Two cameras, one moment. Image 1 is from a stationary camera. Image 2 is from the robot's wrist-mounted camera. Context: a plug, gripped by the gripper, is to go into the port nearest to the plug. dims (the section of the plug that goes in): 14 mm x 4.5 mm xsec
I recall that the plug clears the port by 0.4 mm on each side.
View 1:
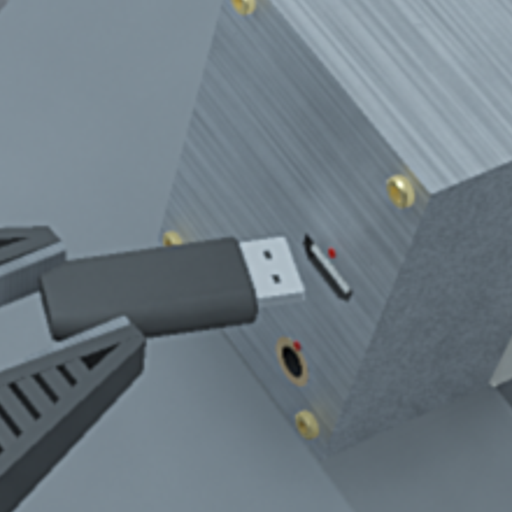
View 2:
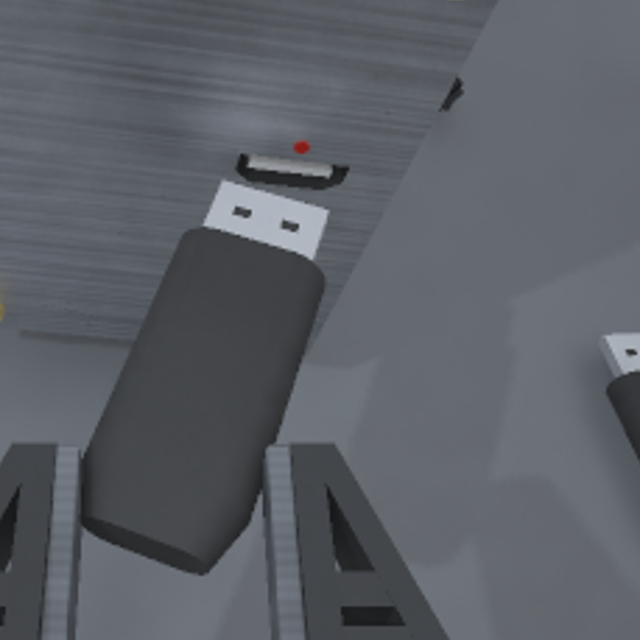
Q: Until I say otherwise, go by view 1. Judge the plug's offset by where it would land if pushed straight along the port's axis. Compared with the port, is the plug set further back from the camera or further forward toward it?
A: Further back
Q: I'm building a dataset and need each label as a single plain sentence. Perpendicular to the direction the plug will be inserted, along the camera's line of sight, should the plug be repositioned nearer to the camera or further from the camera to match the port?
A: It should be repositioned nearer to the camera.
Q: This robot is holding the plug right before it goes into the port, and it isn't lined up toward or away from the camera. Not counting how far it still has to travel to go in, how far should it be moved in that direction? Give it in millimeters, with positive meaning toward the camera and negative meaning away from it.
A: +1.5 mm
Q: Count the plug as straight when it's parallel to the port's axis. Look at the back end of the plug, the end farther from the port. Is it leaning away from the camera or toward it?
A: Away
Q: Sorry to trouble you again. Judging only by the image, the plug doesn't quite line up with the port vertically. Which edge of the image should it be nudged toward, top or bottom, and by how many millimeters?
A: Bottom, 1.9 mm
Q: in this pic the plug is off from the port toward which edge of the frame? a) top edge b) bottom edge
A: a
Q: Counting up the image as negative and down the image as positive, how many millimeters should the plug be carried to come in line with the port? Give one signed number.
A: +1.9 mm
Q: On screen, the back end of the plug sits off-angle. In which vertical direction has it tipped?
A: Up
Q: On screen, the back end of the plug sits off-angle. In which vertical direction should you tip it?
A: Down
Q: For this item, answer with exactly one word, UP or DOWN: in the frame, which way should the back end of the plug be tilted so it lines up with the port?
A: DOWN
